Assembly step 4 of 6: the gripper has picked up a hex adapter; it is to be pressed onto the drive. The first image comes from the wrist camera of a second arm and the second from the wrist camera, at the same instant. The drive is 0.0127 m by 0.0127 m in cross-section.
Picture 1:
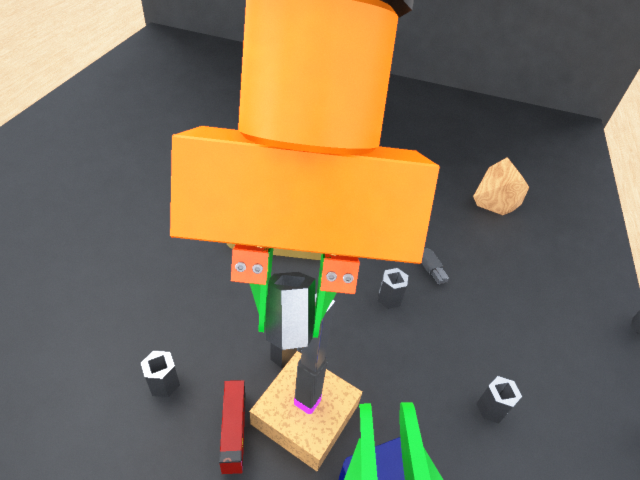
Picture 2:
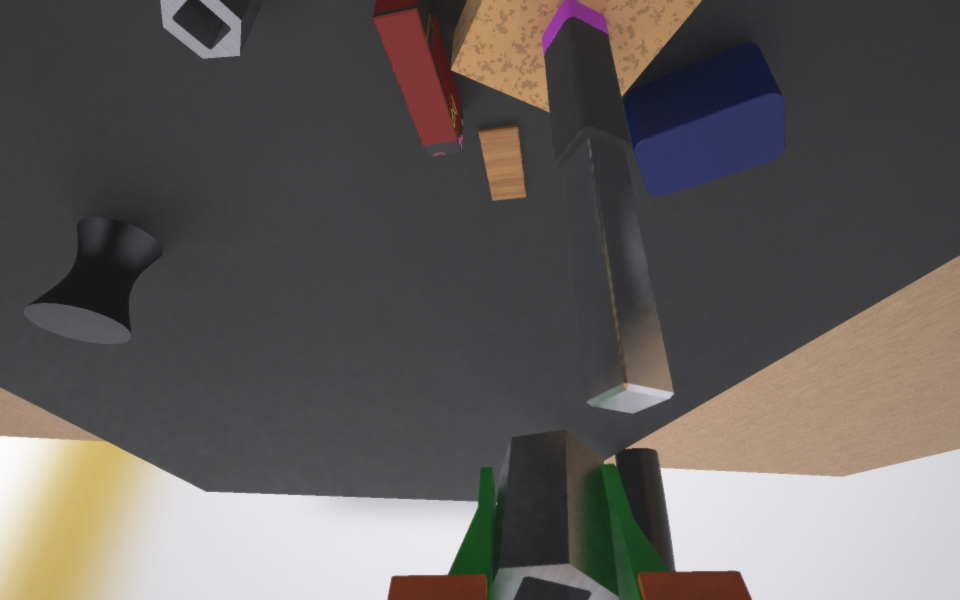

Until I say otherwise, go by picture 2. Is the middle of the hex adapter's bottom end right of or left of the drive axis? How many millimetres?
18.7 mm left
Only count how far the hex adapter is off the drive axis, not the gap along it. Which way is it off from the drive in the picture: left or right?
Left
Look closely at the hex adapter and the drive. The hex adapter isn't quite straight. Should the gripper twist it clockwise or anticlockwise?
clockwise
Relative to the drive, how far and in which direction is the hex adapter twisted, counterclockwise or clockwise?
It's twisted 16.1° counterclockwise.
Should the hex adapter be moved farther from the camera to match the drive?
No
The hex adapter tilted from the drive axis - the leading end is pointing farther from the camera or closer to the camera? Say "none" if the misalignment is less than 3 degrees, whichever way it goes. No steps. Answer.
farther
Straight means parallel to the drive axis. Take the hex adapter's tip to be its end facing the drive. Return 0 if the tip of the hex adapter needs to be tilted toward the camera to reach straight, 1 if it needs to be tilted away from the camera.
0
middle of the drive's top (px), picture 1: (320, 301)
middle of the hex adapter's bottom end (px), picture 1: (290, 337)
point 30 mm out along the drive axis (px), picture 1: (325, 268)
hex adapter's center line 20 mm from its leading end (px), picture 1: (290, 303)
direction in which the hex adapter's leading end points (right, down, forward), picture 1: [-0.01, 0.95, 0.30]
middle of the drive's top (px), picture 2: (629, 402)
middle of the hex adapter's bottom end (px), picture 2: (550, 464)
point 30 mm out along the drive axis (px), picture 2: (655, 573)
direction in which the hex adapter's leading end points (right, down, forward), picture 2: [0.13, -0.51, 0.85]
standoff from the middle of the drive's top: 5.8 mm
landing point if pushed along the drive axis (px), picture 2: (548, 441)
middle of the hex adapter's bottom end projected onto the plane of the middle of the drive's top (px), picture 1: (290, 343)
